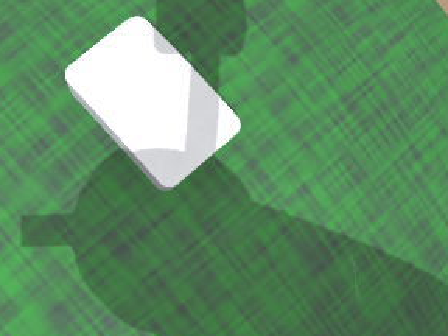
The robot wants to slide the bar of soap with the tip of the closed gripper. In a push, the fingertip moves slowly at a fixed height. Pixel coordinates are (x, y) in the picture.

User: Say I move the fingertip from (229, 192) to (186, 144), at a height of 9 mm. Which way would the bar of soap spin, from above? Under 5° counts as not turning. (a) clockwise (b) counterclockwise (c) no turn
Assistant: c
